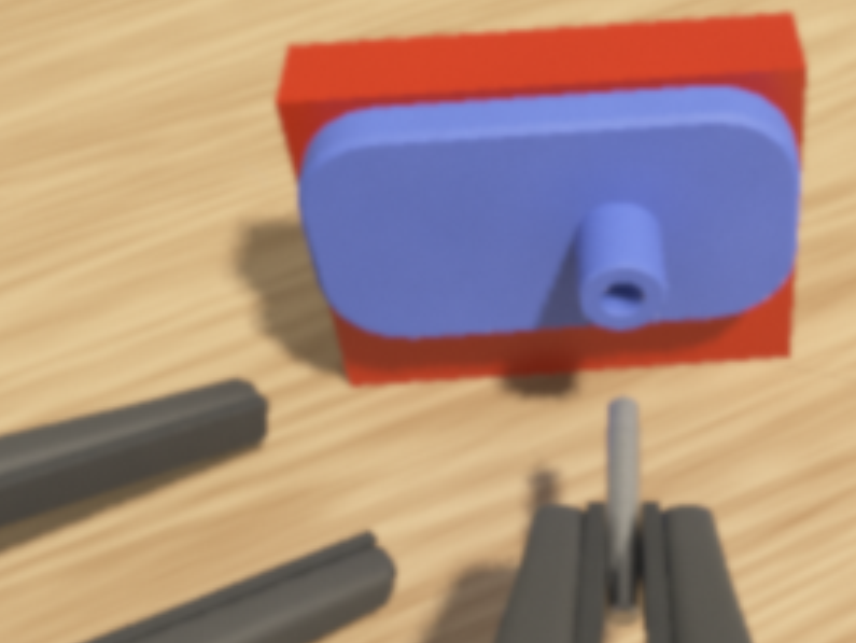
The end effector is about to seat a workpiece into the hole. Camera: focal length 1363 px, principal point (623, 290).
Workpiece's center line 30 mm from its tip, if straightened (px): (637, 610)
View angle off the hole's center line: 44 degrees
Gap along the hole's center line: 14.2 mm
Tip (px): (623, 404)
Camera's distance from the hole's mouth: 17.8 cm
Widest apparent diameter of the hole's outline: 40 px
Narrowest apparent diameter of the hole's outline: 29 px
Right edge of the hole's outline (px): (642, 297)
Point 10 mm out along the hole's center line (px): (626, 354)
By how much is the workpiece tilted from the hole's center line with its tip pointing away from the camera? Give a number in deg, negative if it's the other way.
0
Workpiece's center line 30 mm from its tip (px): (623, 611)
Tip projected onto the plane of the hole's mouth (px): (618, 324)
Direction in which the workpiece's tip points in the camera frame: [0.00, -0.69, 0.72]
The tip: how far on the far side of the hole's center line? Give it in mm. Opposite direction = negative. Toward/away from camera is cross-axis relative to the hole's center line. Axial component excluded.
4.6
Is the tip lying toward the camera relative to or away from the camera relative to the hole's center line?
Away
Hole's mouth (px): (622, 299)
